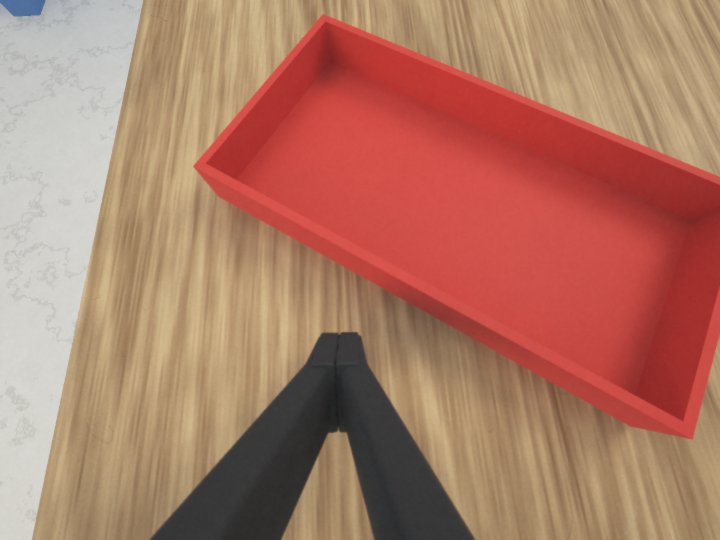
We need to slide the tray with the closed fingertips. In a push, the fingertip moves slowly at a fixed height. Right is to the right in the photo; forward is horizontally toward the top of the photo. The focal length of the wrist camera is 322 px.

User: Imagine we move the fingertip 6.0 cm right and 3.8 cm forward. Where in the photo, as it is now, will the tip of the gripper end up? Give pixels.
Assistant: (478, 272)

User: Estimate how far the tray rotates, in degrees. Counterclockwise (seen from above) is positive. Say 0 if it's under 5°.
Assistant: 18
